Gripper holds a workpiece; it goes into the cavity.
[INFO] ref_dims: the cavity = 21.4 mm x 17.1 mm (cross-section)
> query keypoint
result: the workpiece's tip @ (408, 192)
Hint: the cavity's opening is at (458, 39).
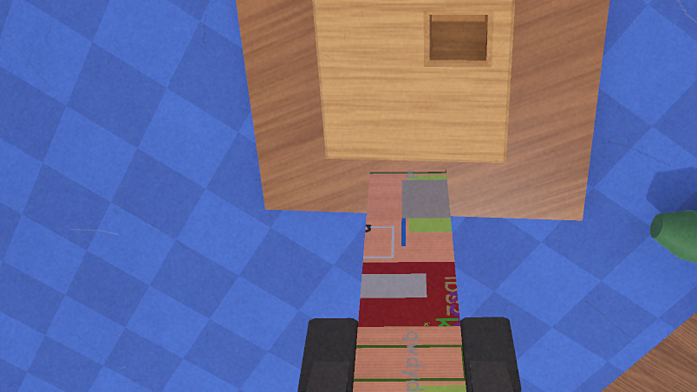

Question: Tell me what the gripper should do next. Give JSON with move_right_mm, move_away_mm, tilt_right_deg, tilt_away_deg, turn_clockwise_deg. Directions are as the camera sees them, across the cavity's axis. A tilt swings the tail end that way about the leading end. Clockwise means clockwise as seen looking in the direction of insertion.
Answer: {"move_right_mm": 7.4, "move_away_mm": -23.7, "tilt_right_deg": -7, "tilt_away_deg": -11, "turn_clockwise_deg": -1}
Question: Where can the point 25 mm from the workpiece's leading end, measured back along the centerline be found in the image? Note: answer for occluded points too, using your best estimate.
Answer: (408, 261)
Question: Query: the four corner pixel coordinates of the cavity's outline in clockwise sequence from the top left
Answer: (429, 15), (488, 15), (486, 62), (429, 61)
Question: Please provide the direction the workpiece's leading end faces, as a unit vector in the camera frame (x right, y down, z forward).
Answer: [0.00, -0.60, 0.80]
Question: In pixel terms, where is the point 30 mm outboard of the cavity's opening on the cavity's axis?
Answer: (455, 61)
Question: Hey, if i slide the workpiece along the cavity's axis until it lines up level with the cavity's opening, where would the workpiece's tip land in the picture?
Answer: (428, 96)
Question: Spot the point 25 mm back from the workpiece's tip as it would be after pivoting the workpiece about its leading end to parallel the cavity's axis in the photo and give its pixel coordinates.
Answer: (397, 244)
